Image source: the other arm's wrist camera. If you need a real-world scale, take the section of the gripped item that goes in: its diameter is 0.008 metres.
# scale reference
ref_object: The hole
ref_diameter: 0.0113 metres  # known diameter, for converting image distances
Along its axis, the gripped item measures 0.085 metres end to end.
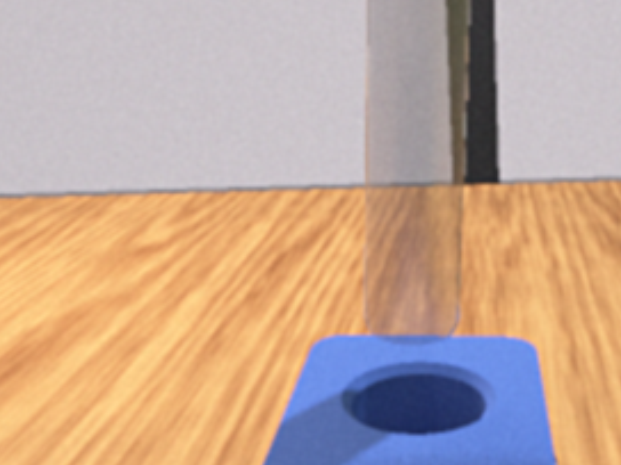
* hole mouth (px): (418, 395)
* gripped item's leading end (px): (411, 328)
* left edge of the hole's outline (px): (350, 396)
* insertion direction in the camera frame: [0.00, 0.97, 0.22]
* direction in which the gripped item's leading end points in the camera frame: [-0.03, 0.98, 0.21]
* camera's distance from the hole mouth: 7.7 cm
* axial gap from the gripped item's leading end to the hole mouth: 5 mm
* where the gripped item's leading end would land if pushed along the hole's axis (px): (412, 384)
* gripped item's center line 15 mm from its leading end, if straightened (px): (410, 154)

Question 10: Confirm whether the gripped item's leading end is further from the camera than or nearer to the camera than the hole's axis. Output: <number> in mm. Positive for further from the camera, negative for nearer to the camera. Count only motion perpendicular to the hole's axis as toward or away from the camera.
2

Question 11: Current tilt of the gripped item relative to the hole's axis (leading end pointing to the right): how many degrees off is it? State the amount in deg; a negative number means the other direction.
-1

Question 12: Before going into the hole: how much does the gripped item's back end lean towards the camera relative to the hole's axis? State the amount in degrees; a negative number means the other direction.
-1

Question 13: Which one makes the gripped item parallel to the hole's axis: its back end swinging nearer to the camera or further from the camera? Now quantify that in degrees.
1° nearer
